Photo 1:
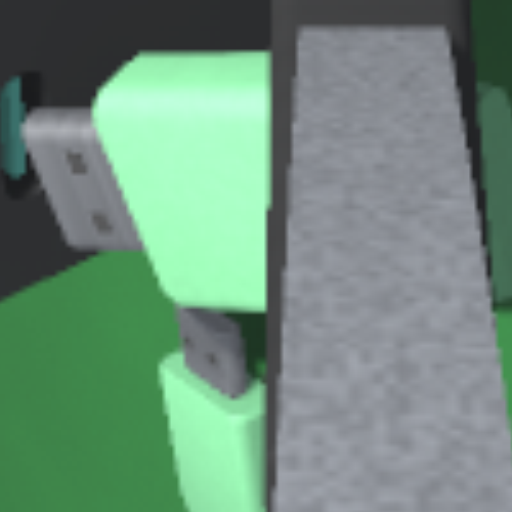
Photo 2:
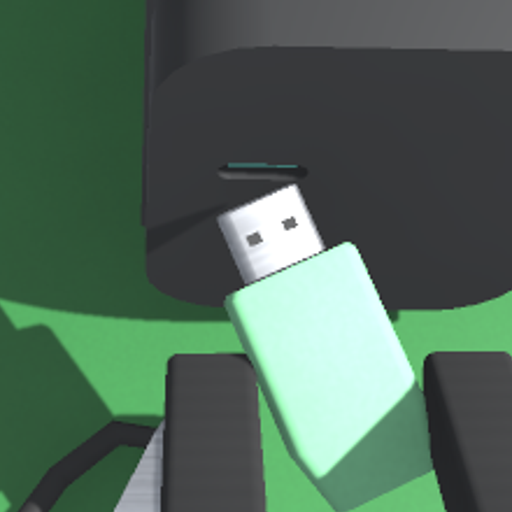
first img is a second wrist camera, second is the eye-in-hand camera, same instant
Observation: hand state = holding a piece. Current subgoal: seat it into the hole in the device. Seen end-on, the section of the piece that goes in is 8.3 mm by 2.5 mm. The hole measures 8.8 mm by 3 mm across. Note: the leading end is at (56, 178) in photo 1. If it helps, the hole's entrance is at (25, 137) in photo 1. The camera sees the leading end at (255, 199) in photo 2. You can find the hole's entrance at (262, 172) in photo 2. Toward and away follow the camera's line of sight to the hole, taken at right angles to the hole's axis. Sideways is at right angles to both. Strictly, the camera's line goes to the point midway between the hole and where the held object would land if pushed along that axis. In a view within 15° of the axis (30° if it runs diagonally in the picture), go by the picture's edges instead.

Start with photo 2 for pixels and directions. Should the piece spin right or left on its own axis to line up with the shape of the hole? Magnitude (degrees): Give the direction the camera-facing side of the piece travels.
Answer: Right, 3°

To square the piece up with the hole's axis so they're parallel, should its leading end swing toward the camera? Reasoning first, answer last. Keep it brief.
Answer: If it were straight, the piece would be seen about 63° from end-on
It's seen about 87° from end-on
Its tail end leans 87 - 63 = 24° away from the camera, so its leading end points toward the camera
Final answer: No

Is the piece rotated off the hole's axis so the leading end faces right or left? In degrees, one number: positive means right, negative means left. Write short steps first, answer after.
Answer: Leading end at (255, 199)
20 mm back along its center line: (346, 402)
If it were straight, that would be at (263, 409)
The difference has a component of 85.0 px right
At about 11.33 px/mm, that's 85.0 / 11.33 = 7.5 mm
Its tail end leans asin(7.5 / 20) = 22° that way, so its leading end points left
Final answer: -22

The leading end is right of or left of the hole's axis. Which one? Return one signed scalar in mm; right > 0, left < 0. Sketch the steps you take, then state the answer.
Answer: Leading end at (255, 199), hole at (262, 172)
Gap along the axis ≈ 3.0 mm
Pushed straight in, it lands at (254, 171)
Its miss has a component of 8.0 px left
Scale that way ≈ 10.42 px/mm
Offset = 8.0 / 10.42 = 0.8 mm
Final answer: -0.8

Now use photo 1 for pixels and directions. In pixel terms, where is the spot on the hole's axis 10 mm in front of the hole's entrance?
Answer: (131, 242)

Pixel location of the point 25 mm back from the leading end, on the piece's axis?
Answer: (452, 190)

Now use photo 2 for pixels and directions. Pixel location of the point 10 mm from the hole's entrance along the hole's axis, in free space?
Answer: (266, 268)

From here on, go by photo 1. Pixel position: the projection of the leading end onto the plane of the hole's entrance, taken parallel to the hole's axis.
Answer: (25, 148)

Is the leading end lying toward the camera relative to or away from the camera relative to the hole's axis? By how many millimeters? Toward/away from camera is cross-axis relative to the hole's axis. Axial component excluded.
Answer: Away, 0.7 mm

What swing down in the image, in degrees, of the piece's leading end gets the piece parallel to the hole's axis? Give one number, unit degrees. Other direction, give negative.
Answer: -30

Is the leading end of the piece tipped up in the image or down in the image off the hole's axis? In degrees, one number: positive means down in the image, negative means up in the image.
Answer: 30
